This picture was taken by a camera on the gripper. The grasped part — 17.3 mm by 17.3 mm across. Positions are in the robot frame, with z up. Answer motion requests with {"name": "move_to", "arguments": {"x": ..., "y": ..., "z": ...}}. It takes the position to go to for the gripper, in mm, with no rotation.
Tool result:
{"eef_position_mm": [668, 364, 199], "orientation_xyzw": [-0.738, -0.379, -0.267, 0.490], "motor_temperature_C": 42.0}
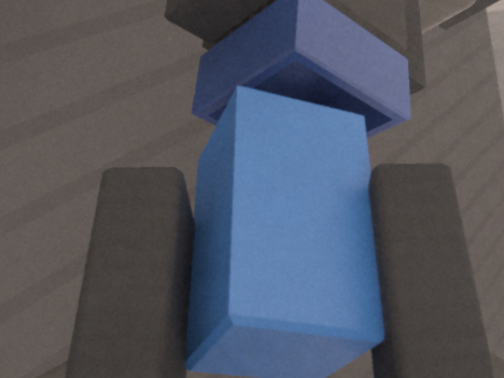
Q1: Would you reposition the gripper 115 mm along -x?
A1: {"name": "move_to", "arguments": {"x": 553, "y": 364, "z": 199}}
